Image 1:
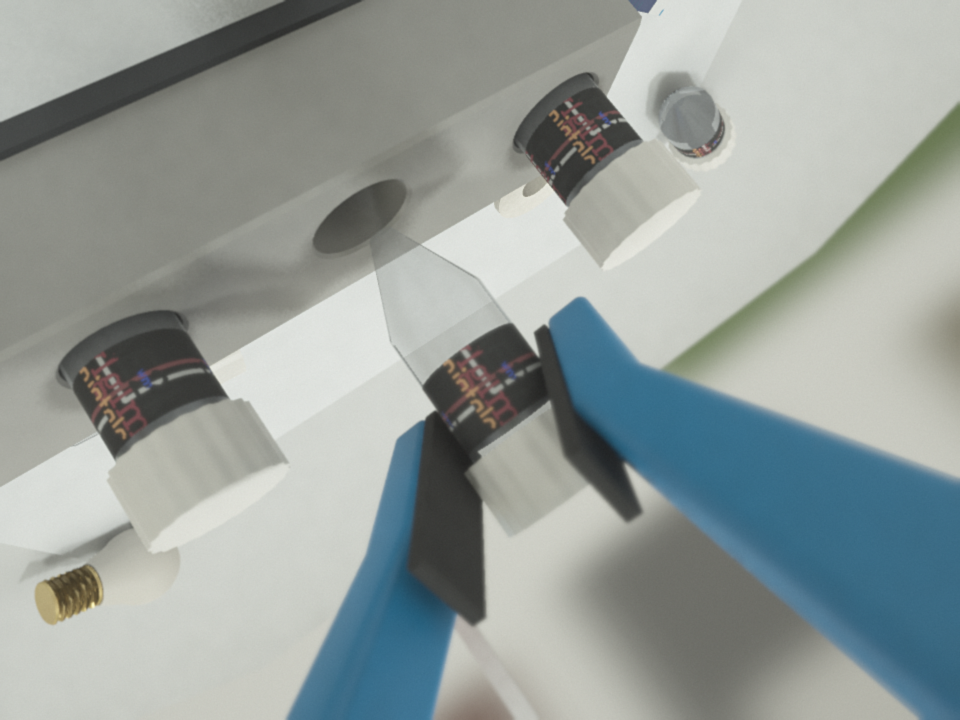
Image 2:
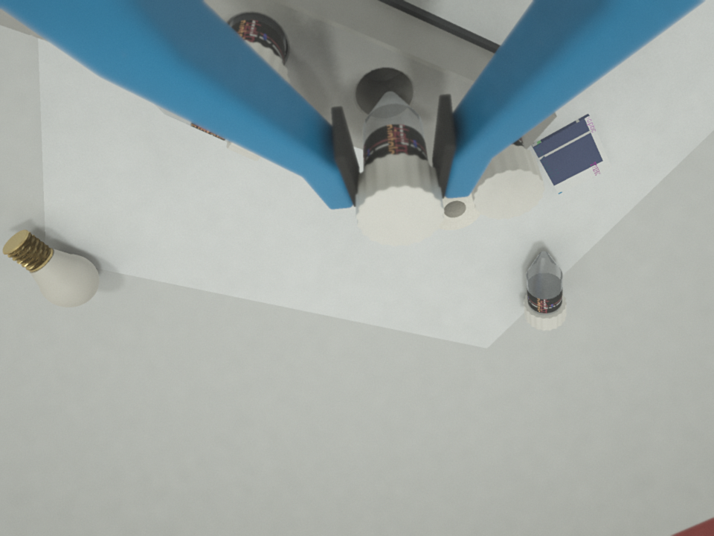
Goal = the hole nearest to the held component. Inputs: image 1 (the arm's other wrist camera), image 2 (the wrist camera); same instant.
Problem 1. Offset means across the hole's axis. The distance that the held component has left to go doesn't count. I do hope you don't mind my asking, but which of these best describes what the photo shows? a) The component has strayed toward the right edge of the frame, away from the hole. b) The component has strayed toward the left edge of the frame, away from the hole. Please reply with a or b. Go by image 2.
a
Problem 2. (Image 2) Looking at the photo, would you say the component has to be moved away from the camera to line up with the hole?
Yes
